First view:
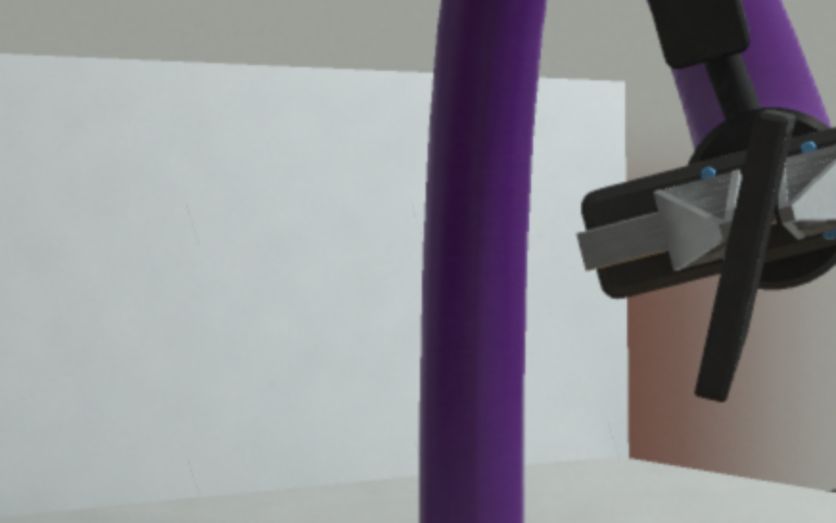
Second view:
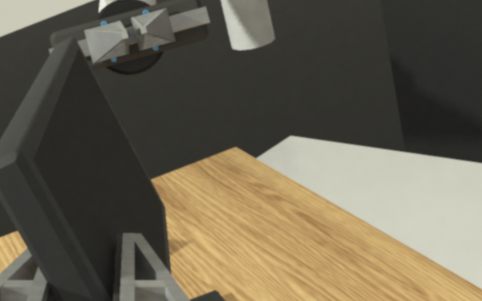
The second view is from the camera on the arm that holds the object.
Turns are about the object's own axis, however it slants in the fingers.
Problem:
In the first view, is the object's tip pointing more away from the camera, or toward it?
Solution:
toward

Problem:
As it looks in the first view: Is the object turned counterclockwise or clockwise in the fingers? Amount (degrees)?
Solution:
clockwise, 27 degrees

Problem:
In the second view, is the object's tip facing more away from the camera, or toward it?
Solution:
away
